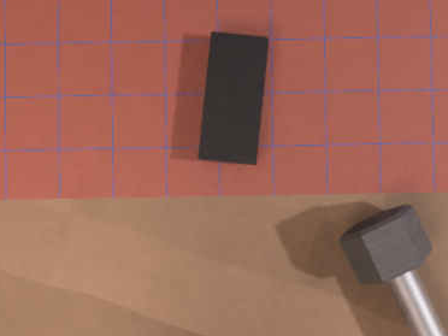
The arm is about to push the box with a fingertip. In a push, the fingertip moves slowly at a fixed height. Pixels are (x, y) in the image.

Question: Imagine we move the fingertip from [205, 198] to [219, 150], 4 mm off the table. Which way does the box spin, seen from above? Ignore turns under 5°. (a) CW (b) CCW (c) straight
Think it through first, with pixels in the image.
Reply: In the image, it goes mostly up.
The center of mass is at [234, 99].
The push's line passes through the center of mass.
Pushing up, through the center of mass, slides it with almost no turn.
Answer: c
